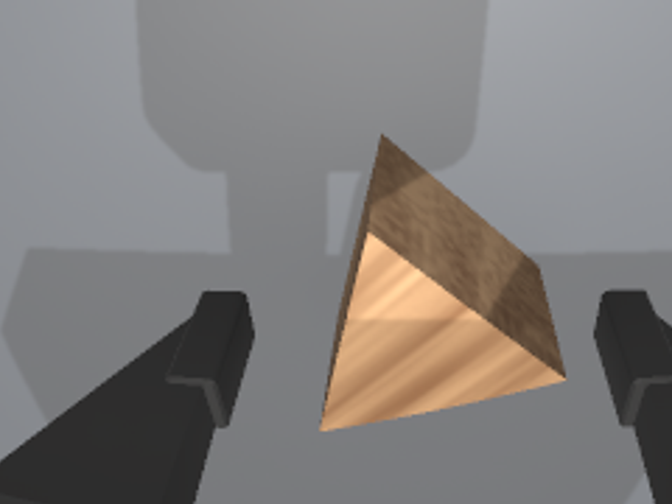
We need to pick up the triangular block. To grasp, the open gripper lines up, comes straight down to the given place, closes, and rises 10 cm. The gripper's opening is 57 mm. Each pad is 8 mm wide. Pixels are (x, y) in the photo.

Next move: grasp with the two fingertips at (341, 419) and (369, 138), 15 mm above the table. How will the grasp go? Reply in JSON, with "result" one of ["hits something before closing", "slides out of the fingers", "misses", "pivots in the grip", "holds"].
{"result": "holds"}
